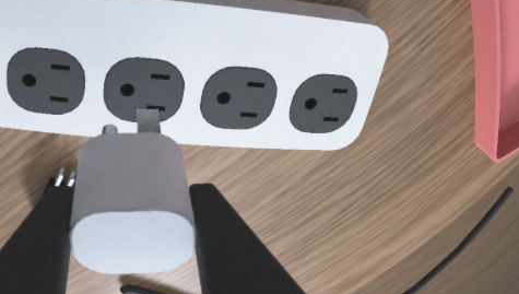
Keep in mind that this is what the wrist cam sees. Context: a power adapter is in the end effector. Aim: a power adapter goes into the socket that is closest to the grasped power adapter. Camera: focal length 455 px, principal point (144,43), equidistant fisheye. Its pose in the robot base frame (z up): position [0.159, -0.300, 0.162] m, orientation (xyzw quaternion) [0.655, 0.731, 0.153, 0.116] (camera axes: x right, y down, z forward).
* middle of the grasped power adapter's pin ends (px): (129,129)
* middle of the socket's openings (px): (143,91)
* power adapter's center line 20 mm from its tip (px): (131,172)
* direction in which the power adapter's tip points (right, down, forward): [-0.04, -0.41, 0.91]
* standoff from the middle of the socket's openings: 28.5 mm
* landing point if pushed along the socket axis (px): (129,85)

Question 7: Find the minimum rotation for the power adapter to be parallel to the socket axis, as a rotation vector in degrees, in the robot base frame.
[1, -2, 0]

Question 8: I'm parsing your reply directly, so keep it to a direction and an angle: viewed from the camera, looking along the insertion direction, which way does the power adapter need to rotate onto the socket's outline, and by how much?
clockwise 7.0°

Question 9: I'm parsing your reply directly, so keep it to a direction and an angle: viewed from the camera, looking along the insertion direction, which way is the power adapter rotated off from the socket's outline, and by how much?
counterclockwise 7.0°

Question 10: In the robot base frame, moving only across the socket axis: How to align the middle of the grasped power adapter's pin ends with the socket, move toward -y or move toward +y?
+y

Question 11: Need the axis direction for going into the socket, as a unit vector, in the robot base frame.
[0.00, 0.00, -1.00]

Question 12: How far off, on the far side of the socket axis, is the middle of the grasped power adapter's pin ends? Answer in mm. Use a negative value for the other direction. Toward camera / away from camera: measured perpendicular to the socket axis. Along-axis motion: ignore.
-2.7

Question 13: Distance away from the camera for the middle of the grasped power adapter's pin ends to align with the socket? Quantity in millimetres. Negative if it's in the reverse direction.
+2.7

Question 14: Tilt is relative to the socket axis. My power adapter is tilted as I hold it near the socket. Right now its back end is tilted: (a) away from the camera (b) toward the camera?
a

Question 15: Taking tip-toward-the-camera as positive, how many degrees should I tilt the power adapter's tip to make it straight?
-1.9 degrees

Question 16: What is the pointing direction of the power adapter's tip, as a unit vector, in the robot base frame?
[-0.03, -0.01, -1.00]
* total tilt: 2.0°
